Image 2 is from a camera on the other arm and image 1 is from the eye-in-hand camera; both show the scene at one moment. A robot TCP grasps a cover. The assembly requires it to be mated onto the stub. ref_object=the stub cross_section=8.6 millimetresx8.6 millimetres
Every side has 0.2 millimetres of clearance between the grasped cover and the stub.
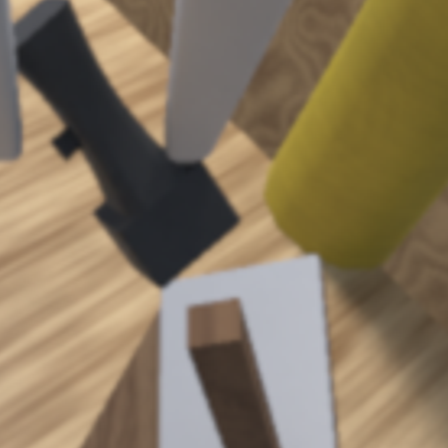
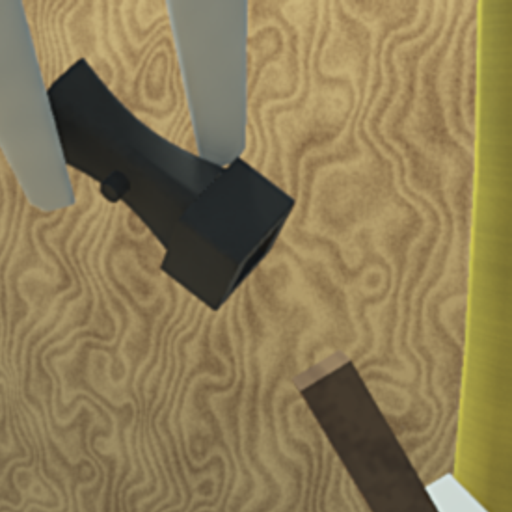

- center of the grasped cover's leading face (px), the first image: (185, 245)
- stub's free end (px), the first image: (213, 322)
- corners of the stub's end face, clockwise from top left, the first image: (186, 306), (239, 296), (240, 339), (186, 348)
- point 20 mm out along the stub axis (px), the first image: (184, 232)
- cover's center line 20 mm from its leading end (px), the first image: (103, 129)
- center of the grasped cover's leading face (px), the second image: (255, 257)
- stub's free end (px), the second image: (320, 369)
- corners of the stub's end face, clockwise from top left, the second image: (291, 378), (339, 349), (351, 360), (300, 391)
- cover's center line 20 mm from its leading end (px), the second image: (146, 173)
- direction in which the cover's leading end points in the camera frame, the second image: [0.78, 0.62, -0.07]
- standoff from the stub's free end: 19.7 mm
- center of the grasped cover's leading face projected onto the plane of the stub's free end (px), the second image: (323, 372)
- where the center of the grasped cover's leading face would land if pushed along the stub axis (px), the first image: (213, 333)

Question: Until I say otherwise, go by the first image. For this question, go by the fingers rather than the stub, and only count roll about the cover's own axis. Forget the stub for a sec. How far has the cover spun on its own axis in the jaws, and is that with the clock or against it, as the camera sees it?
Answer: 18.6 degrees against the clock

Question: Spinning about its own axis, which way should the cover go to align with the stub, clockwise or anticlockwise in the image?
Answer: It should go clockwise.

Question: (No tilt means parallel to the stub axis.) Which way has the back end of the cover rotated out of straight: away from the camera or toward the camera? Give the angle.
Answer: Away from the camera, 21.5°

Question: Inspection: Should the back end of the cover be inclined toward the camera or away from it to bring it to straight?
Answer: The back end should be inclined 21.5° toward the camera.

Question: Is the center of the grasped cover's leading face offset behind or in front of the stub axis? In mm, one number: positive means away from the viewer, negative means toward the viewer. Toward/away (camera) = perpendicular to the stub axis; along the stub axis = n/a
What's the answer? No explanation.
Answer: -2.2

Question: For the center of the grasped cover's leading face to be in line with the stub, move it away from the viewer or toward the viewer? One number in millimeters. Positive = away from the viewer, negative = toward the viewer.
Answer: 2.2
